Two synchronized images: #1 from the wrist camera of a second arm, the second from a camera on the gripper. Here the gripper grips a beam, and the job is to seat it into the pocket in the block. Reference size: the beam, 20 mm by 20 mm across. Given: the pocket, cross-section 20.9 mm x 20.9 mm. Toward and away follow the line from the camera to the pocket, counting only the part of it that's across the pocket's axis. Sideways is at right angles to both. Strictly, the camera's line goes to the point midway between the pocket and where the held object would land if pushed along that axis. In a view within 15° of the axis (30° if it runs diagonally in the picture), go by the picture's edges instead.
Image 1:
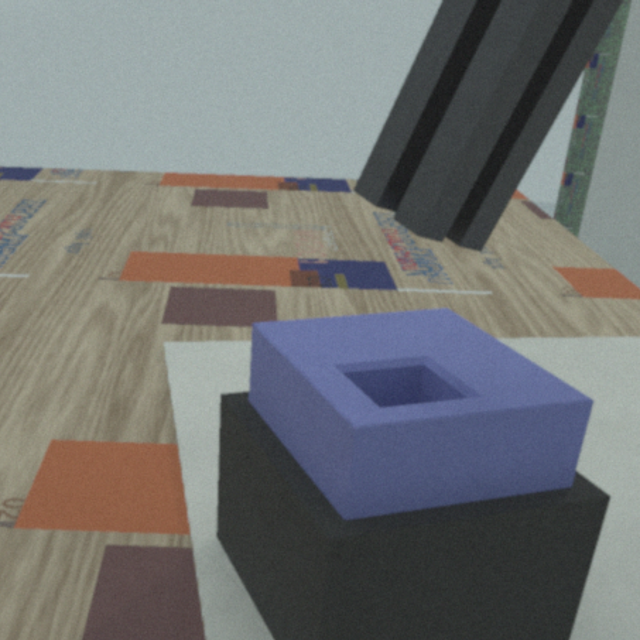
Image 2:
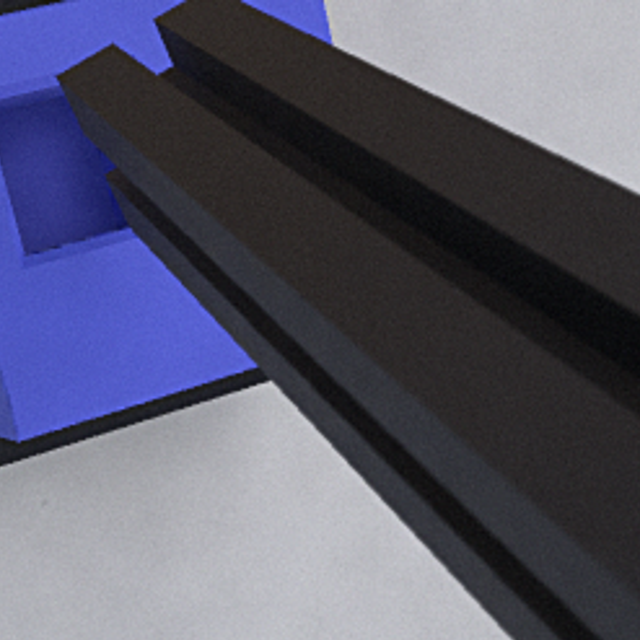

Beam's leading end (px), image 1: (417, 221)
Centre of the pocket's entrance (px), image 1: (405, 380)
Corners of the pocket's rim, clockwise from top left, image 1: (341, 366), (425, 358), (472, 394), (383, 404)
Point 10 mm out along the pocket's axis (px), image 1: (411, 336)
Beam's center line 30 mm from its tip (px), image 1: (497, 66)
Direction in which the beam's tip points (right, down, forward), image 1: [-0.38, 0.78, 0.50]
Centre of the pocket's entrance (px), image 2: (77, 162)
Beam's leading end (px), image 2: (168, 111)
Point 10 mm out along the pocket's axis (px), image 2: (100, 153)
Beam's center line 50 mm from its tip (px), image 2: (337, 241)
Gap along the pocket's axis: 33.5 mm
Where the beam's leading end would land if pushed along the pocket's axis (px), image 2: (81, 147)
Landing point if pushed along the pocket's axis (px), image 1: (395, 379)

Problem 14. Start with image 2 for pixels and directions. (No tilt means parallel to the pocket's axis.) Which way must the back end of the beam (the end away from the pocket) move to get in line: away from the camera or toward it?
Away from the camera

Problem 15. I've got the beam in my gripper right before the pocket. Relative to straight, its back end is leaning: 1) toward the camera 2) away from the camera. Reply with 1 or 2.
1

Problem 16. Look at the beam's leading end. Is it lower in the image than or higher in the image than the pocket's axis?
Higher

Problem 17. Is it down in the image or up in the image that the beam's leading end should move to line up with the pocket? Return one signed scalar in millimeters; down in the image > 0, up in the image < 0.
+1.7

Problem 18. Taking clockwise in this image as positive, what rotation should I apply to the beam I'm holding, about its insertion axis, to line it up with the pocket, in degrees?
+16.8°

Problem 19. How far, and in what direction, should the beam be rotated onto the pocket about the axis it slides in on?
16.8 degrees clockwise

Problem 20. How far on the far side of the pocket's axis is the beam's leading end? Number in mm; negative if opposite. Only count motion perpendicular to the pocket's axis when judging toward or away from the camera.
+1.2

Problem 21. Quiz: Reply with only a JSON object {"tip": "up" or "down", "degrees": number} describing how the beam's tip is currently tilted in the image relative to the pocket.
{"tip": "up", "degrees": 18.0}

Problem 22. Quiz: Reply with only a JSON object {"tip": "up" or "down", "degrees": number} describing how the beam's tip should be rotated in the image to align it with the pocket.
{"tip": "down", "degrees": 18.0}

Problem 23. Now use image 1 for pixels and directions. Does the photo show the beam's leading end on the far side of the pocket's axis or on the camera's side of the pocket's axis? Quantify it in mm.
0.0 mm

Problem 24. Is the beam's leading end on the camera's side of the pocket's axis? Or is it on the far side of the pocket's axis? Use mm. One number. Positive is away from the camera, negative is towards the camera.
0.0
